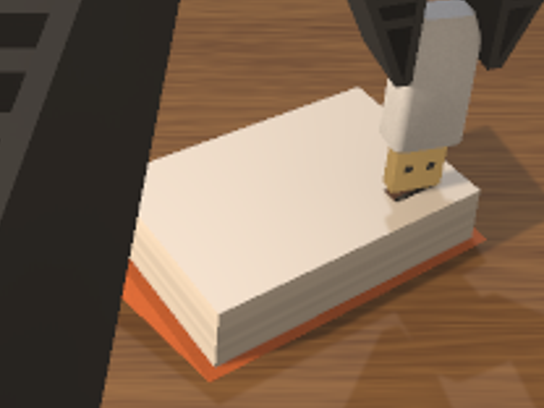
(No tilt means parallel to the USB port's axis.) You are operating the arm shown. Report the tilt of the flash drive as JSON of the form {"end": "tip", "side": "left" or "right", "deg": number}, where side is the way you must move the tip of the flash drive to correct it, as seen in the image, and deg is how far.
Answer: {"end": "tip", "side": "right", "deg": 2}
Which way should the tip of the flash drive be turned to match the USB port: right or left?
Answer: Right
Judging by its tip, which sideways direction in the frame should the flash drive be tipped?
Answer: Right
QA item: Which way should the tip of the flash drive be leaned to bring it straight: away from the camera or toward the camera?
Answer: The tip should be leaned 2° away from the camera.
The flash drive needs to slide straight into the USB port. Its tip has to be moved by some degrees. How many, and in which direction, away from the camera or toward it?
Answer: 2 degrees, away from the camera.
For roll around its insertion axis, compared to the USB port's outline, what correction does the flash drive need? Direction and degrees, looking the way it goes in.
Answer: Counterclockwise 15°
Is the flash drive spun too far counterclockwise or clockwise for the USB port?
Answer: Clockwise
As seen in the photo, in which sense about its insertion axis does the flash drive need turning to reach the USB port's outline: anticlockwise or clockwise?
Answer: anticlockwise
